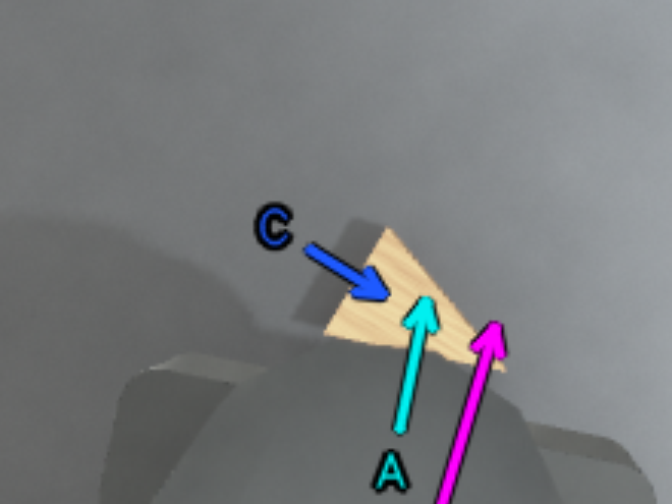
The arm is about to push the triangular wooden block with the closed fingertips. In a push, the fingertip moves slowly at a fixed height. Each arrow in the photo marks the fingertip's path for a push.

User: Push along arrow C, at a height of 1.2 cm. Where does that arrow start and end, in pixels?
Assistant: From [310, 249] to [382, 294]

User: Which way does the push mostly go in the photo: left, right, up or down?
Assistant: right

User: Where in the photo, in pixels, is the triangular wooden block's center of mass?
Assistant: [407, 308]

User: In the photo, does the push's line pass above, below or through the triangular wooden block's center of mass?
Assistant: Through it

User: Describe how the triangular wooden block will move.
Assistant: It slides along with almost no turn.
